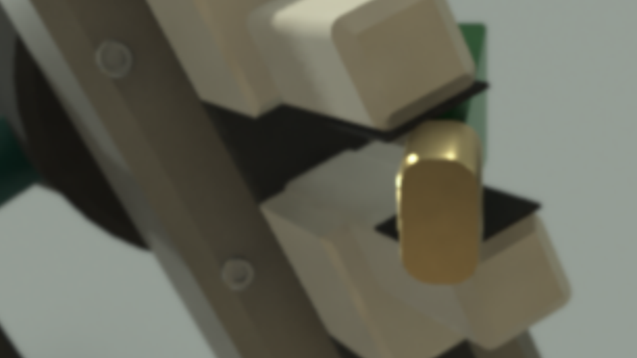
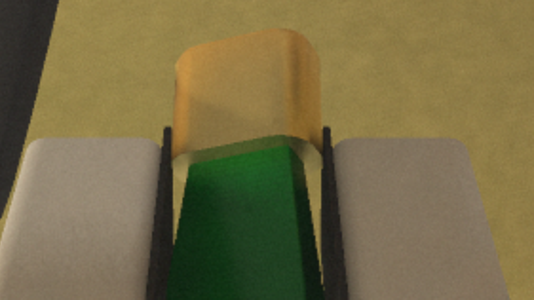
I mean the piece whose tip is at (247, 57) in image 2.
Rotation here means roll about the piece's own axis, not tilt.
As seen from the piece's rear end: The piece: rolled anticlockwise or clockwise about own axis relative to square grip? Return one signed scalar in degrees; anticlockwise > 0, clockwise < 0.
24

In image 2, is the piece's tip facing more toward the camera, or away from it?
away

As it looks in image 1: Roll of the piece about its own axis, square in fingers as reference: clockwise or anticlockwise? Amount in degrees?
clockwise, 24°

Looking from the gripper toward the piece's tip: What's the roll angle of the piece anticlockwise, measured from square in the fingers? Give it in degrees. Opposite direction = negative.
24

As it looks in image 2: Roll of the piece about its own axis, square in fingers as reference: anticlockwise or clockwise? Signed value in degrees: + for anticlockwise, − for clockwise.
24
